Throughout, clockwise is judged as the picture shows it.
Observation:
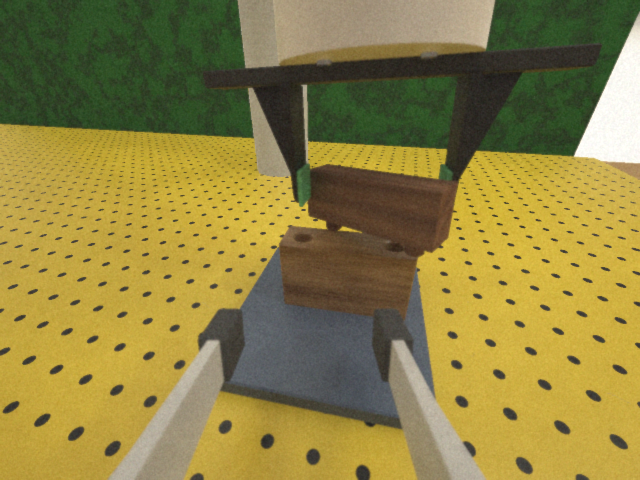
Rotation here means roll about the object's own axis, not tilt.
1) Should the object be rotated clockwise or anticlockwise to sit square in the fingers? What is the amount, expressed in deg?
29.8° anticlockwise
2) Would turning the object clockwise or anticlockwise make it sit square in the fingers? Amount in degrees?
29.8° anticlockwise
